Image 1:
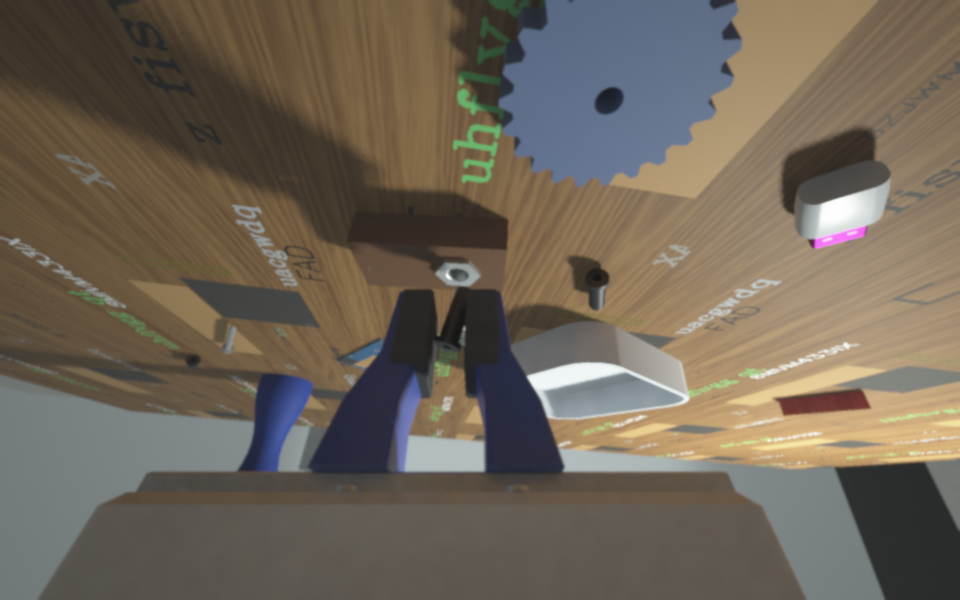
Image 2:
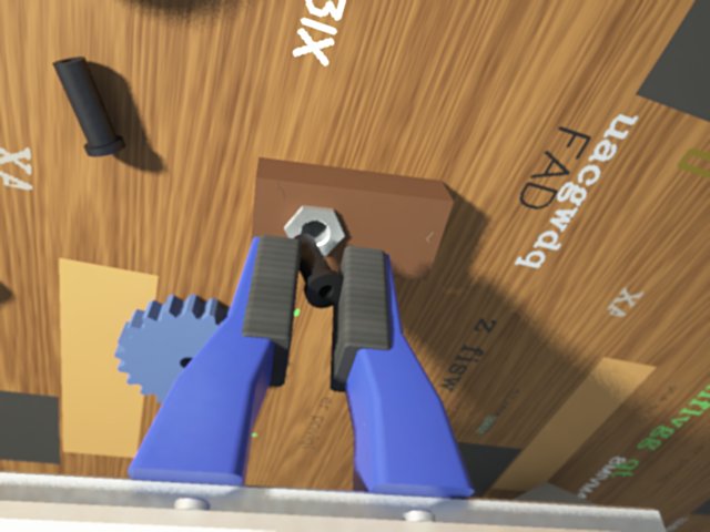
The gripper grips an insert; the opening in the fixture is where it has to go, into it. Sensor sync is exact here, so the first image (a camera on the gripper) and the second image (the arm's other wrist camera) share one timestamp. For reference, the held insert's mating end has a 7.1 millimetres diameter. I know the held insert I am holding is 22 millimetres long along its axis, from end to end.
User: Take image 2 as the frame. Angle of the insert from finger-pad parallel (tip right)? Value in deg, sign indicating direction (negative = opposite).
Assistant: -17
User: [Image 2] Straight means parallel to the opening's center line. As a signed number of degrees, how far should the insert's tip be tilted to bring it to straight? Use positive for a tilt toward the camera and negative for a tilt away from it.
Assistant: +2°
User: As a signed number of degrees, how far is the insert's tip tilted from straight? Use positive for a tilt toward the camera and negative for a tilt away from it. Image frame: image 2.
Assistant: -2°
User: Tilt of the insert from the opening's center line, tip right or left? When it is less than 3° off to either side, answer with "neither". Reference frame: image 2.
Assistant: left
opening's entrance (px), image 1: (457, 275)
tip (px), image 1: (465, 291)
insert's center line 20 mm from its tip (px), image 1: (447, 342)
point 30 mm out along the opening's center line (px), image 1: (449, 352)
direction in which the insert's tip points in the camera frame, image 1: [0.29, -0.88, 0.39]
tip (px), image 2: (302, 245)
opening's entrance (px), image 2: (314, 233)
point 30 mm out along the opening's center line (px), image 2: (319, 302)
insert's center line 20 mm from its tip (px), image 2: (323, 287)
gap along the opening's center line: 0.66 cm
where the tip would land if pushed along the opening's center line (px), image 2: (302, 232)
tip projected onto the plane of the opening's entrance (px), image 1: (467, 275)
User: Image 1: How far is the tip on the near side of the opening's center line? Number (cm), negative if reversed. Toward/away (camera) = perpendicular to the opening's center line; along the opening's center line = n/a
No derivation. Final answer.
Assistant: 0.05
